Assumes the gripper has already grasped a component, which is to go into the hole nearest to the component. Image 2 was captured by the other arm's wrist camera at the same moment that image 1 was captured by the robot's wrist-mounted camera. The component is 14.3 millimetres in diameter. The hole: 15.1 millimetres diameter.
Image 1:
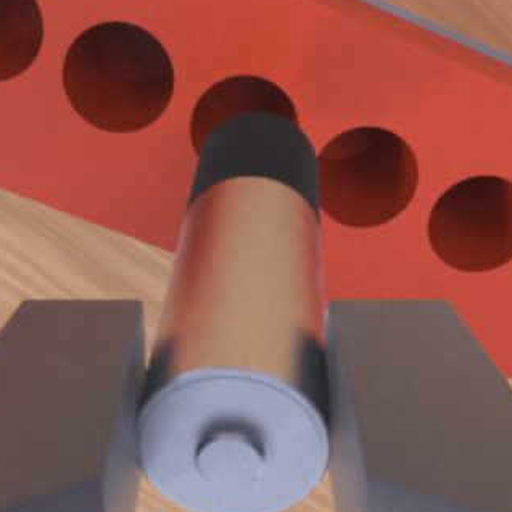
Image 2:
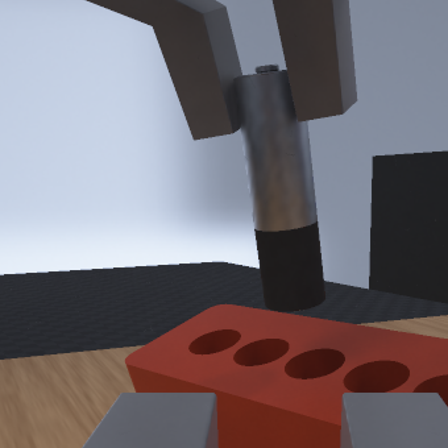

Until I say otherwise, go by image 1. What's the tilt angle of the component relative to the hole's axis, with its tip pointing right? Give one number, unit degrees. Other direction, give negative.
4

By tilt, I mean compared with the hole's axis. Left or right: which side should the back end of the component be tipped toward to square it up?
Right

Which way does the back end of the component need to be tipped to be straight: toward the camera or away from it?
The back end needs to be tipped toward the camera.

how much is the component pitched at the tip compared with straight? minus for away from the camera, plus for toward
+6°
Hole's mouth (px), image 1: [244, 129]
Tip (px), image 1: [257, 167]
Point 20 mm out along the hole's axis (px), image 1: [246, 175]
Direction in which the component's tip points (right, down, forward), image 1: [0.06, -0.49, 0.87]
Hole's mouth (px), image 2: [314, 363]
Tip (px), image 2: [295, 302]
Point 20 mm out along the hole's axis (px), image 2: [297, 287]
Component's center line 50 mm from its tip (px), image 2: [267, 72]
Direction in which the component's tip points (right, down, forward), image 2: [0.12, 0.92, 0.38]
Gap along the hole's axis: 16.4 mm
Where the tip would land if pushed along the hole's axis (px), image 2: [309, 363]
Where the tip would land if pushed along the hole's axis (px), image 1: [255, 130]

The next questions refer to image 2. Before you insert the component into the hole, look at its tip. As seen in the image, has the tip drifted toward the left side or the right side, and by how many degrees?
The left side, 6 degrees

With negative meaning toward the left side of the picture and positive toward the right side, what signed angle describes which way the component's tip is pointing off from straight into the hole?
-6°
